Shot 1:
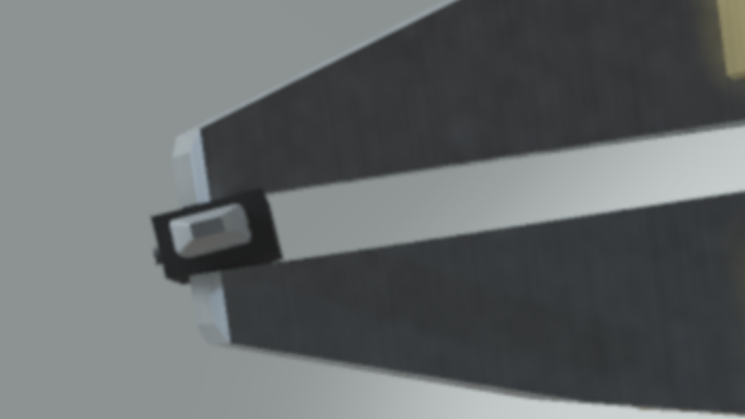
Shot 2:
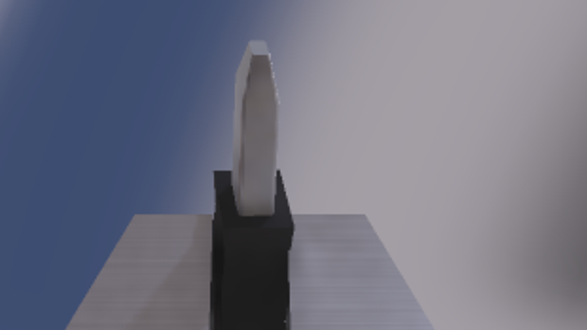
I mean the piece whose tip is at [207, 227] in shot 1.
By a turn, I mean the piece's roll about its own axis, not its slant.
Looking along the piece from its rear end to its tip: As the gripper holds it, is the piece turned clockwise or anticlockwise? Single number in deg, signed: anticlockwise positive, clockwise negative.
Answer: -6
